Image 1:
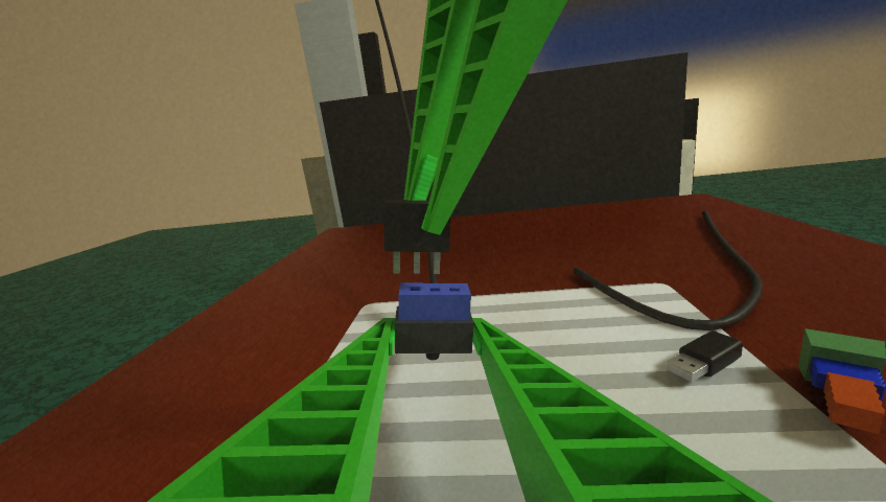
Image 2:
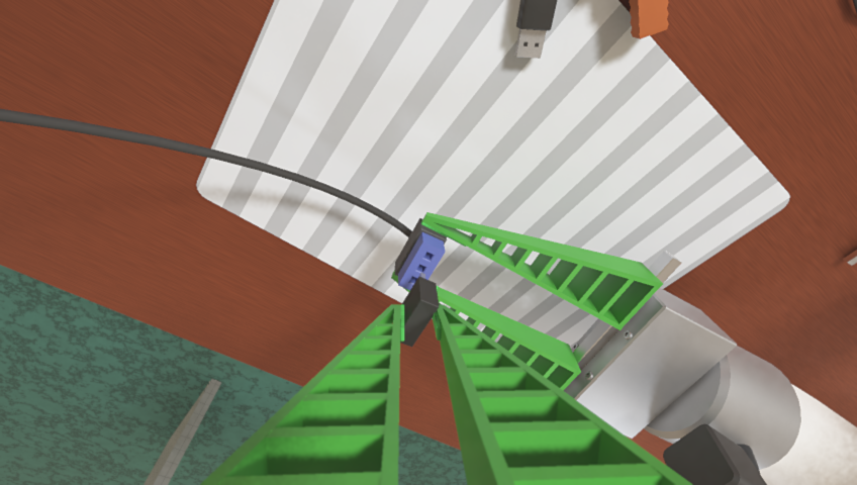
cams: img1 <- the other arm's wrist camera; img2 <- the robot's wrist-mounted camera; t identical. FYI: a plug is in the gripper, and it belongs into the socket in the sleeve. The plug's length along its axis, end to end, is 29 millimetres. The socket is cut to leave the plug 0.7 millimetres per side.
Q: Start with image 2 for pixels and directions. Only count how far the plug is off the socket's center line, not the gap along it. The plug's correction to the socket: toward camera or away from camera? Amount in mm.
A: Toward camera, 6.2 mm.

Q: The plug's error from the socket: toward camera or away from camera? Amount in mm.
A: Away from camera, 6.2 mm.

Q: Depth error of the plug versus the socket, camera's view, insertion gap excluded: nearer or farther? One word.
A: farther

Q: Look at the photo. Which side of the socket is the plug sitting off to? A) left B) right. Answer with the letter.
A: A

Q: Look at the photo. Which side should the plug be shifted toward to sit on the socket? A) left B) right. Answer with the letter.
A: B

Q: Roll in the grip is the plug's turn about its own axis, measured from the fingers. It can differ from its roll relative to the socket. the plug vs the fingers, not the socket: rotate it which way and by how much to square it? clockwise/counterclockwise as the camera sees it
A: counterclockwise, 26°

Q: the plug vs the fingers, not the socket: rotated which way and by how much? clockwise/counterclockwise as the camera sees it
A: clockwise, 26°

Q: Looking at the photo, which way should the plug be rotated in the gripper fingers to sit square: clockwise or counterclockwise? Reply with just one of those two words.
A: counterclockwise
